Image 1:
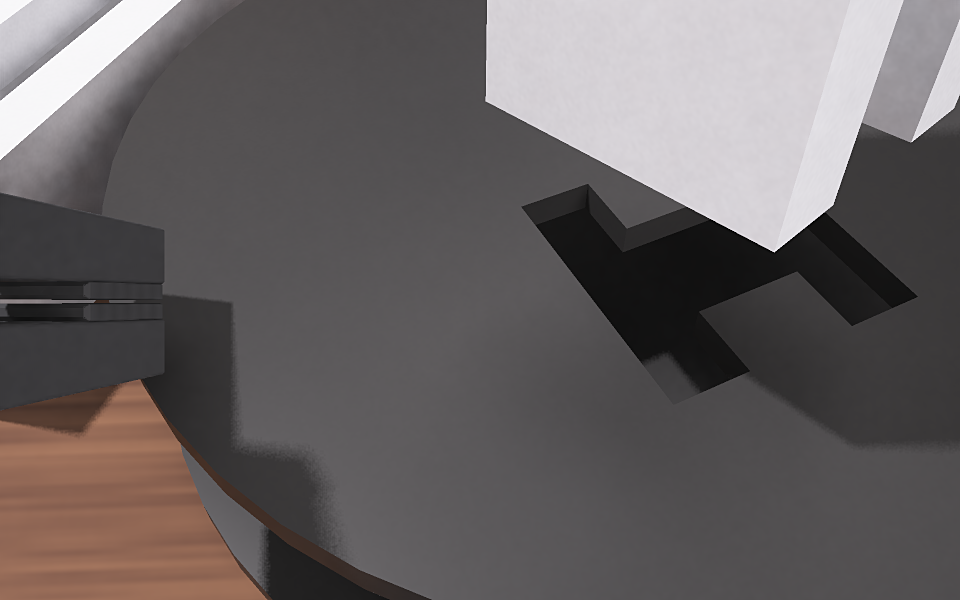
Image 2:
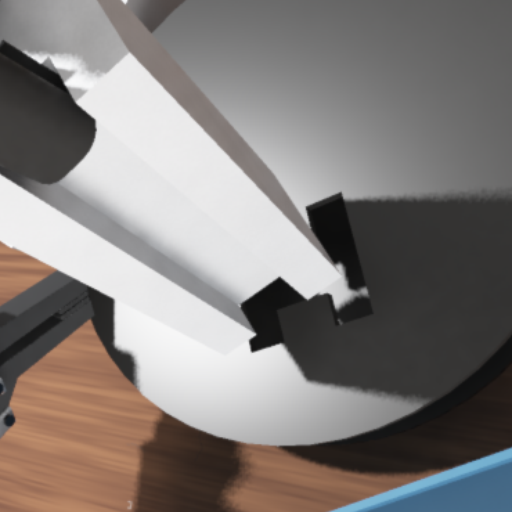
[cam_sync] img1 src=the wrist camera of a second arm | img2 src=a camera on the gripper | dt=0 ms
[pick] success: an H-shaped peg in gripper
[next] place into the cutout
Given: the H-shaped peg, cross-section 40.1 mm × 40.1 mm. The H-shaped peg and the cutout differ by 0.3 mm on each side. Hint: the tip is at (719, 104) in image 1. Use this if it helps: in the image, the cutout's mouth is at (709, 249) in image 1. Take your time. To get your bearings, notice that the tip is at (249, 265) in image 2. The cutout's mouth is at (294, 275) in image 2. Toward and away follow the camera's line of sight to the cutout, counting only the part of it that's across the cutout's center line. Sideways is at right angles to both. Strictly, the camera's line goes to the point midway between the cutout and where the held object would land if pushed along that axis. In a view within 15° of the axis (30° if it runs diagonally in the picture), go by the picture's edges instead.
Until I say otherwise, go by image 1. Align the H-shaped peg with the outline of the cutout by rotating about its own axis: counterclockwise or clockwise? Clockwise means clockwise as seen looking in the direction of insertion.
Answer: Clockwise

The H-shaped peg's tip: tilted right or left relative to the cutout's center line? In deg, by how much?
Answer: Right, 2°

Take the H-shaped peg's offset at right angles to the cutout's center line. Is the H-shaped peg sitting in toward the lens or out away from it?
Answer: in

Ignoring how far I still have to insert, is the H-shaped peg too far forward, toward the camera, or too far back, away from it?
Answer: It's too far forward.

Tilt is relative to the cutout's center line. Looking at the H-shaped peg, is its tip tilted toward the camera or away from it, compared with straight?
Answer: toward
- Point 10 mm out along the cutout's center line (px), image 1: (724, 198)
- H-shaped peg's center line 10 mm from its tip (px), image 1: (736, 26)
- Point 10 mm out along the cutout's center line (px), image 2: (284, 269)
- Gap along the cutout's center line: 26.8 mm
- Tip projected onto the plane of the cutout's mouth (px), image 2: (280, 279)
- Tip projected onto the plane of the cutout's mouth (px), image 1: (681, 258)

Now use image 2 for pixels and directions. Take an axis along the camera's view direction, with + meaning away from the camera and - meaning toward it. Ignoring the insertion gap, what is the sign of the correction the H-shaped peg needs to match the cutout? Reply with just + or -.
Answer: -
